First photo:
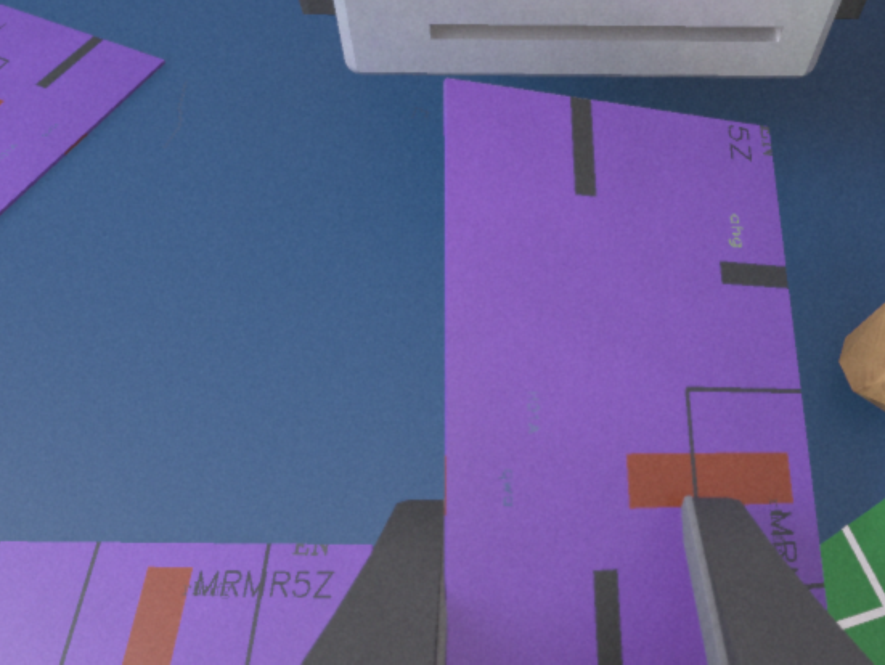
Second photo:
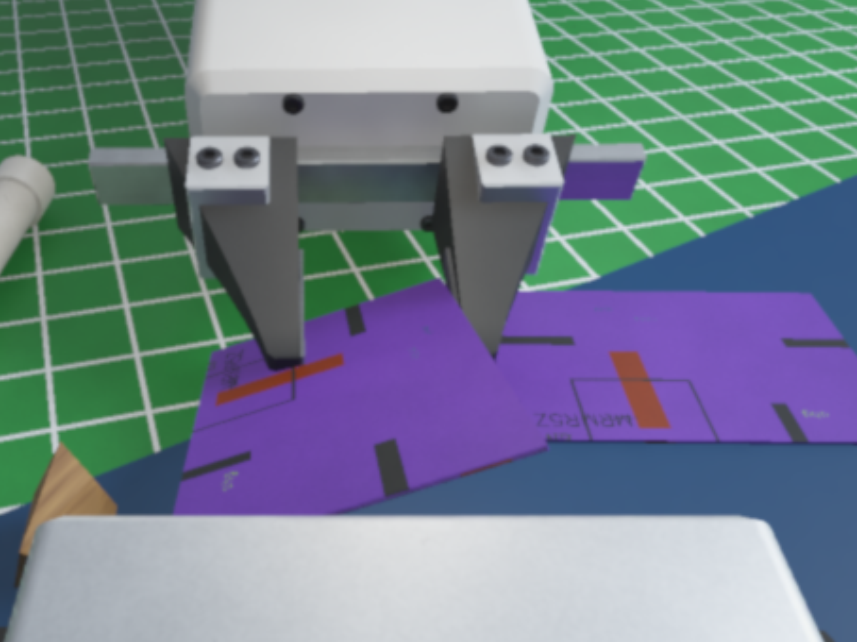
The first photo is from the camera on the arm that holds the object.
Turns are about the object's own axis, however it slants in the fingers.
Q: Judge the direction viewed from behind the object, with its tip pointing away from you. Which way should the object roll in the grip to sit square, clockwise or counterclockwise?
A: counterclockwise
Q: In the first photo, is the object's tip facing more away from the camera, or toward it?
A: away
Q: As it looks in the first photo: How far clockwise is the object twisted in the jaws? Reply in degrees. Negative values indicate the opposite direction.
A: +18
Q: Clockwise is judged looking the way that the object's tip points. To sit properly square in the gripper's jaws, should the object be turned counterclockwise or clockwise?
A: counterclockwise
